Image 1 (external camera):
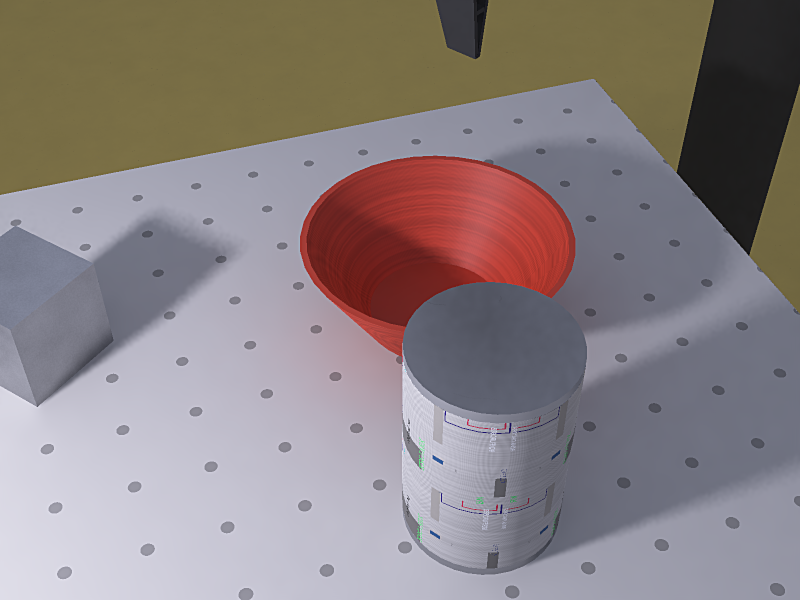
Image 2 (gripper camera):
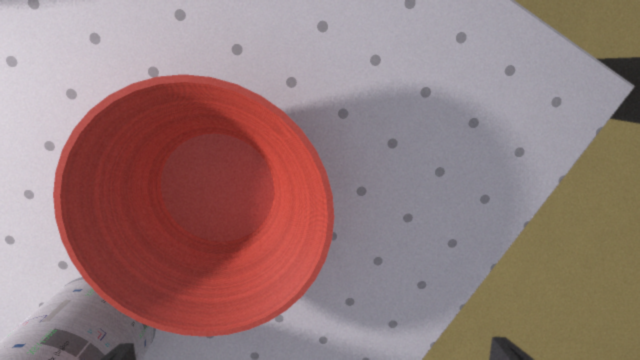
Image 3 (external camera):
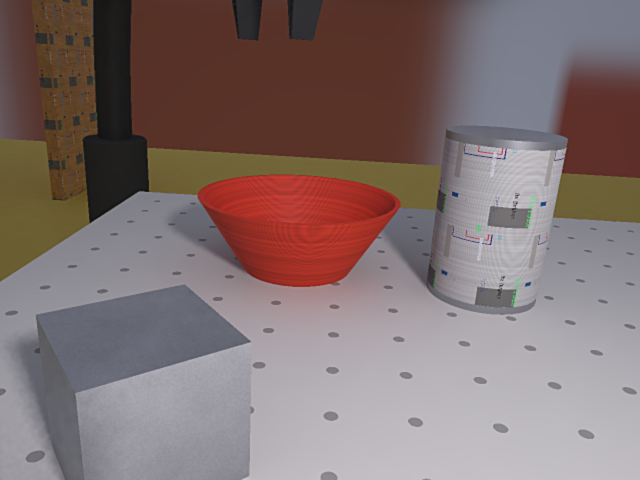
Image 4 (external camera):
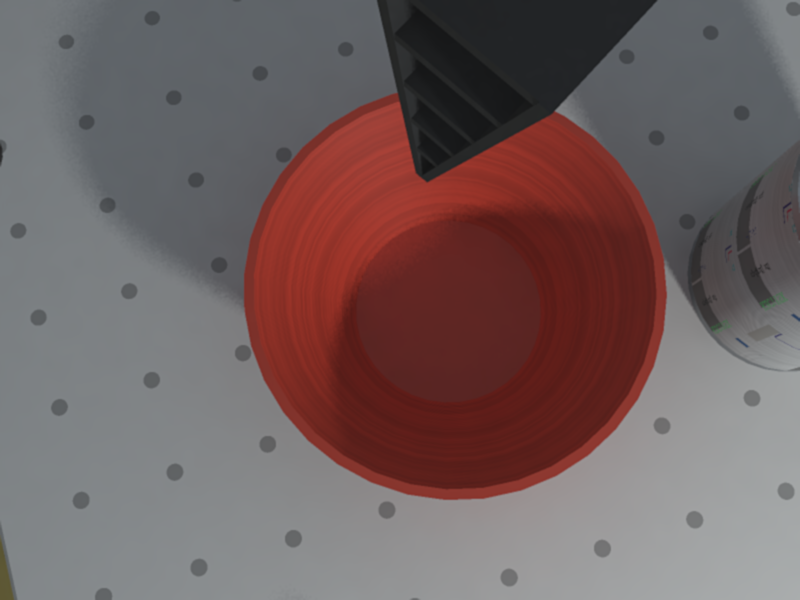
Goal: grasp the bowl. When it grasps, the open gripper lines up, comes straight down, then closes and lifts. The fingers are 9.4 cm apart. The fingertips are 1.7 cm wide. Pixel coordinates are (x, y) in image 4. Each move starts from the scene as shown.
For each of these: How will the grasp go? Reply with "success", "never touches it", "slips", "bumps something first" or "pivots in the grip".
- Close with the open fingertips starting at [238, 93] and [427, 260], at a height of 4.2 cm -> pivots in the grip
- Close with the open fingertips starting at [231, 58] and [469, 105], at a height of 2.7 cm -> bumps something first
